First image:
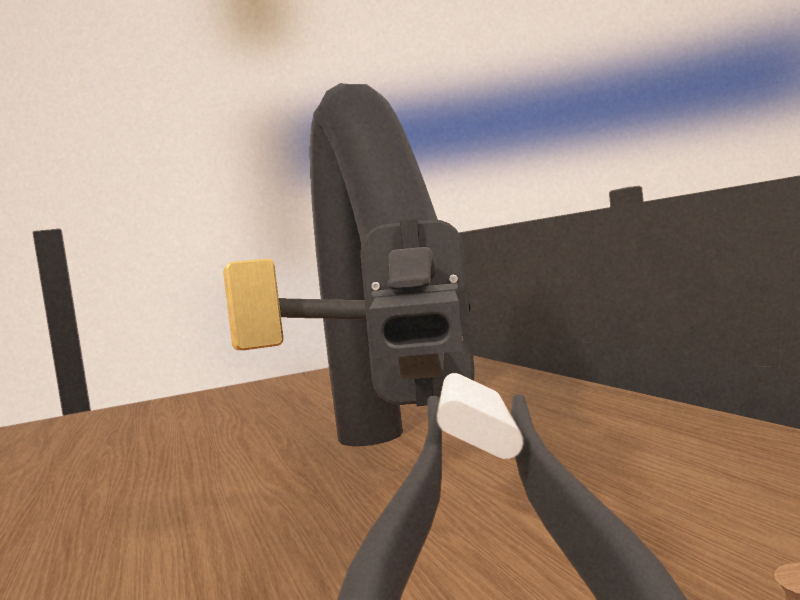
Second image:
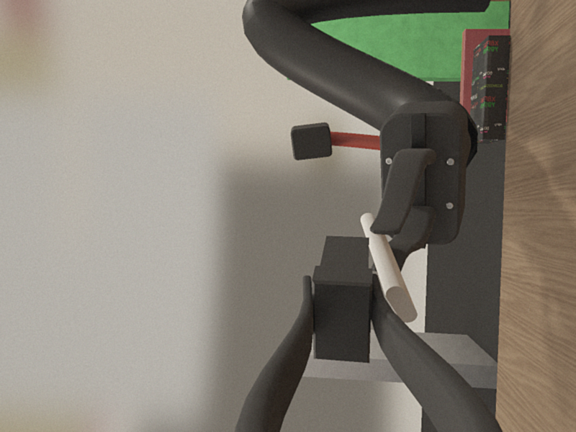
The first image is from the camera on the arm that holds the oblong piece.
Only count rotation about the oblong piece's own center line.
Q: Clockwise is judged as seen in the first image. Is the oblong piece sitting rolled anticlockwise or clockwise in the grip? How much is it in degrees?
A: 26° clockwise

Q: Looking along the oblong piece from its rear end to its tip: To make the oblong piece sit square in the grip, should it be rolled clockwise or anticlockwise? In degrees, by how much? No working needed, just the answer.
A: 26° anticlockwise

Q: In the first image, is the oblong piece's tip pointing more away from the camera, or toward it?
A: Away
